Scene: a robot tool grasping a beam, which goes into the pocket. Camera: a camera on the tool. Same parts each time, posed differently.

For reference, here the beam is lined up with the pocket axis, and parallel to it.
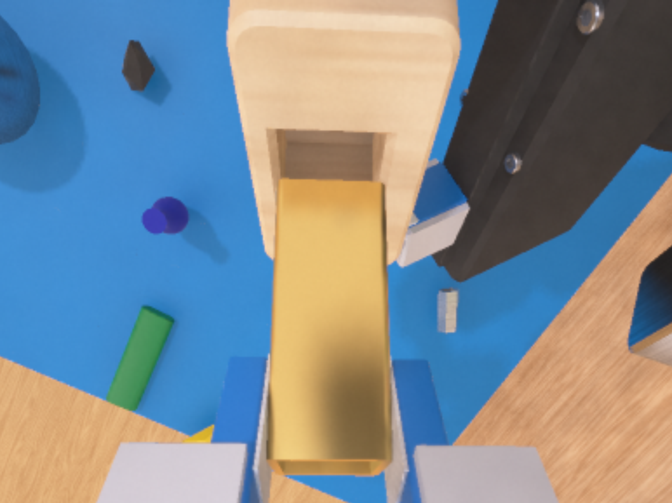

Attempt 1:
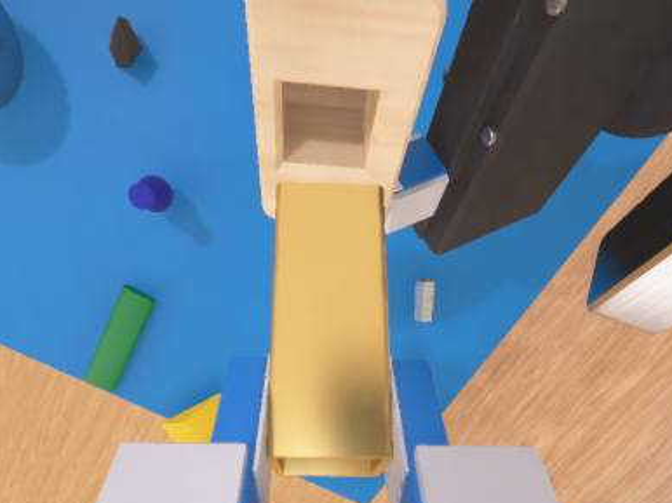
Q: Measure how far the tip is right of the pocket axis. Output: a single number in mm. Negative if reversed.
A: 0.5

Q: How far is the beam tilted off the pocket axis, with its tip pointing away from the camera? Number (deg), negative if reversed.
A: 2

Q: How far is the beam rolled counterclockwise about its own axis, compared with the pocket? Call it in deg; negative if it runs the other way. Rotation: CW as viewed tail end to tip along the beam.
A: 3
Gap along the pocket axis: 26.6 mm

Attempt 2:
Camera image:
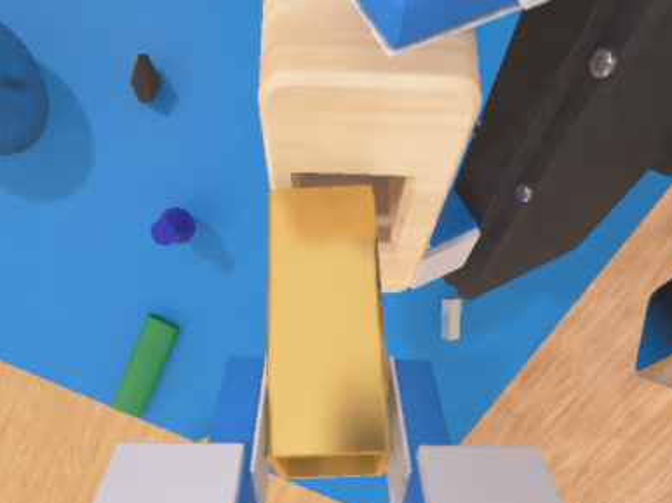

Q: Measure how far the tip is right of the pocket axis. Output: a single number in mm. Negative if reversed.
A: -5.6

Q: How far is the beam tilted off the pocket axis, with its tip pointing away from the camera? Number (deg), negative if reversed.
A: 4

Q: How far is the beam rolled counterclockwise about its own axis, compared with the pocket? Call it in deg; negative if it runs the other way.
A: 3
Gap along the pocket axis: 3.6 mm

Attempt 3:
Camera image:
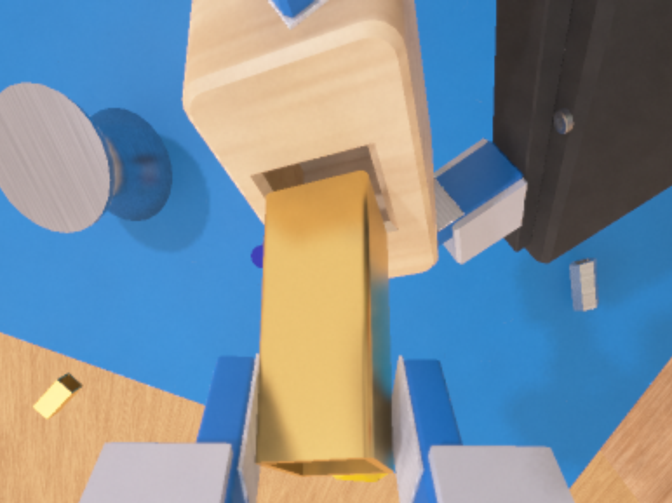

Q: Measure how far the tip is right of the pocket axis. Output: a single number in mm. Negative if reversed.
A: 0.0

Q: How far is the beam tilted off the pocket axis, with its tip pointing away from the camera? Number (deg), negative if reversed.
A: 0

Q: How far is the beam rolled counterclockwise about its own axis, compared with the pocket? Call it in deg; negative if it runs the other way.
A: 0
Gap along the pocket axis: 3.0 mm

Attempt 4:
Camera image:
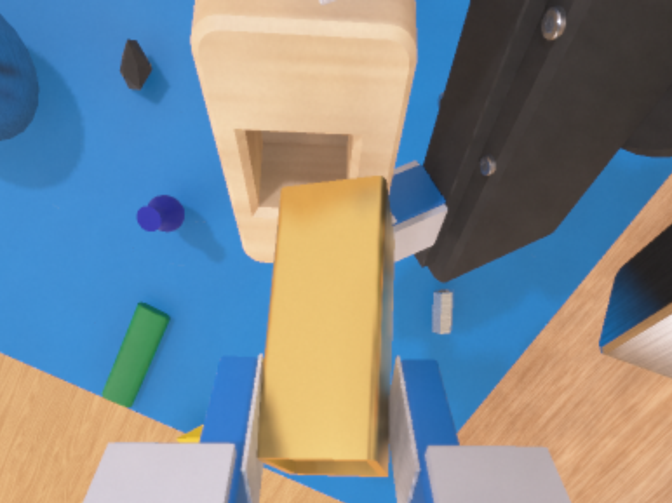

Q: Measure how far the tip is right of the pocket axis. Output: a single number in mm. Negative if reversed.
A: 8.6

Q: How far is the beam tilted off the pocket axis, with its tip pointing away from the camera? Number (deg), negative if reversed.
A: 0

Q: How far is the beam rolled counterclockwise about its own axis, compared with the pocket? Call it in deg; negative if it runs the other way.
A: 15
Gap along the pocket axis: 10.4 mm

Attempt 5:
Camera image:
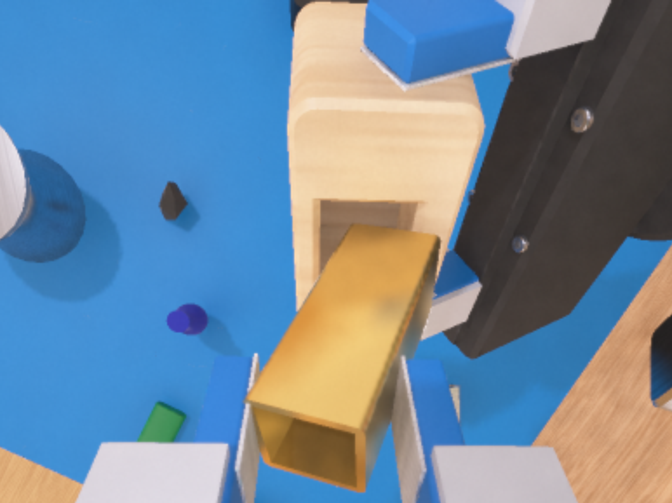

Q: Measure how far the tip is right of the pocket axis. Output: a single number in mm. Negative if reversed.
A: 5.8

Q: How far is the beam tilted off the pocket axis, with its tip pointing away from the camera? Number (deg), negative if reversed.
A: 10

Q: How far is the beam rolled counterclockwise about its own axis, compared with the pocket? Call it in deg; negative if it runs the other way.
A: 7
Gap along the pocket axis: 5.4 mm

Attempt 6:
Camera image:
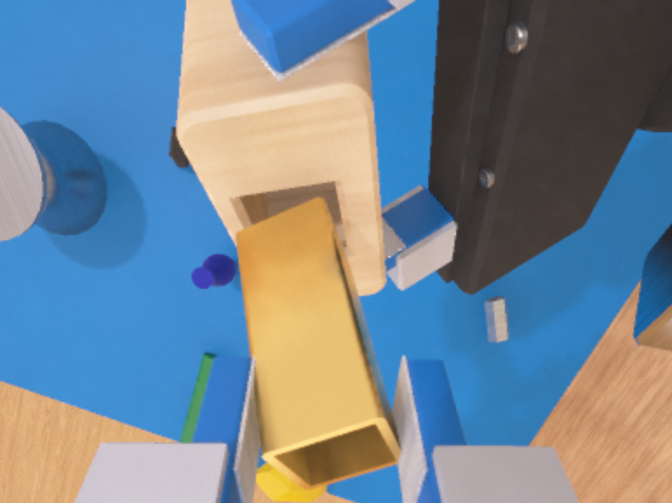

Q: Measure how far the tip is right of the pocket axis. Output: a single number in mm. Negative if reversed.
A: -0.5

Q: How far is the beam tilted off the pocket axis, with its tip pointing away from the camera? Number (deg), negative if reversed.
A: 12

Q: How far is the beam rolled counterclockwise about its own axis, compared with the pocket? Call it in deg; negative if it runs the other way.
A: 8
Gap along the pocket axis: 7.5 mm

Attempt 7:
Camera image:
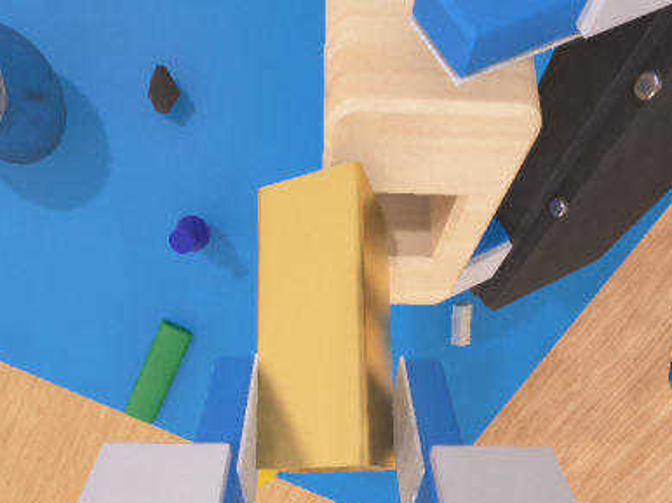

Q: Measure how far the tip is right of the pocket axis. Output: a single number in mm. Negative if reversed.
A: -14.6

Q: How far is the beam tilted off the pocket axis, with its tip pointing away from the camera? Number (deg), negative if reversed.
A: -6

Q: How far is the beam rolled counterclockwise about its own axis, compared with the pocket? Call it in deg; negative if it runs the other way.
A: 23
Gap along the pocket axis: 1.9 mm
